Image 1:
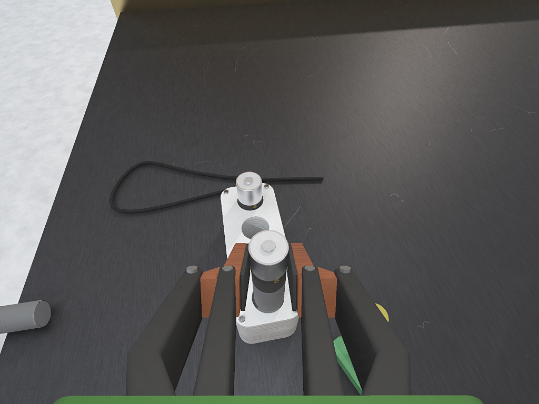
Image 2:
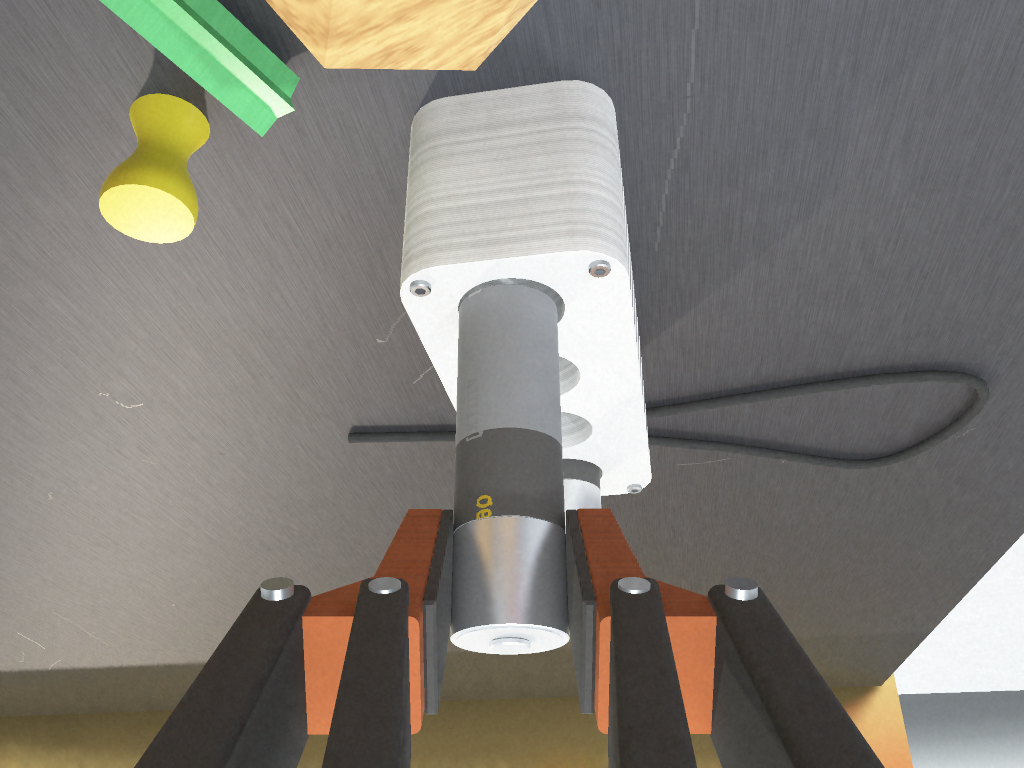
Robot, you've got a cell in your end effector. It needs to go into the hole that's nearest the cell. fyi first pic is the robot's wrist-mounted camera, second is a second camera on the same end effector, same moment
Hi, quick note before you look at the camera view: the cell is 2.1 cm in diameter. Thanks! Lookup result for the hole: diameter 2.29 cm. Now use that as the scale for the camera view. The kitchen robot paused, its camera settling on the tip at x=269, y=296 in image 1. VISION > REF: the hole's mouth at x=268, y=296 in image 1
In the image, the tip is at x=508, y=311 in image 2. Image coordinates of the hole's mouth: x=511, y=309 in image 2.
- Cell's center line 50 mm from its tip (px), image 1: x=268, y=264
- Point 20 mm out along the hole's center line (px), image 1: x=267, y=285
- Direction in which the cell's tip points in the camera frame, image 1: [0.00, 0.61, 0.79]
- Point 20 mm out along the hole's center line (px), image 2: x=511, y=391
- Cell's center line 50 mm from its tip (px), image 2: x=509, y=533
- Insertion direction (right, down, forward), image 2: [0.00, -0.87, 0.49]
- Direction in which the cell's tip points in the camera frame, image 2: [-0.01, -0.87, 0.49]
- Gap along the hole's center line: 0.2 mm
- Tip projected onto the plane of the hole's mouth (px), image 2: x=508, y=310
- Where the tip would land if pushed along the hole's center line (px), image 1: x=269, y=296
